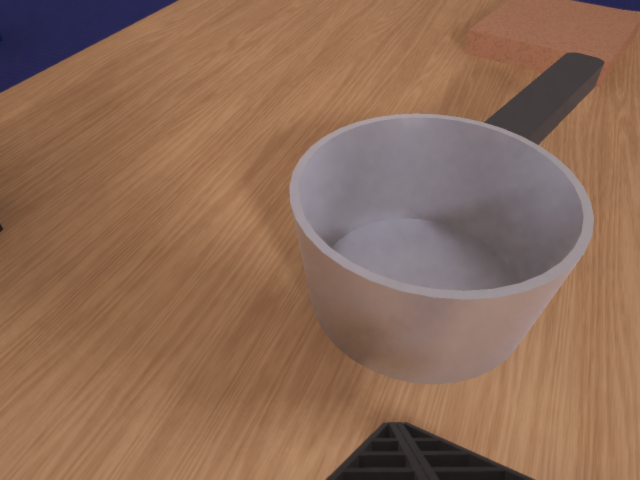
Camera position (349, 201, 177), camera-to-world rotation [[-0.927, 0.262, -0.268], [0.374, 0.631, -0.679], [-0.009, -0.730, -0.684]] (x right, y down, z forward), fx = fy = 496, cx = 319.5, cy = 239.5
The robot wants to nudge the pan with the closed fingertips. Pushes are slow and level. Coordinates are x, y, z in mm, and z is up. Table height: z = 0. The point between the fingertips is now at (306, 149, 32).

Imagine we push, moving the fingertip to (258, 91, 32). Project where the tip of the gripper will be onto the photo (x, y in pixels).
(431, 270)

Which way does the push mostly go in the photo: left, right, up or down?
up

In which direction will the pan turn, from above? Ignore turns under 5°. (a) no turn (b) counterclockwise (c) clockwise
a
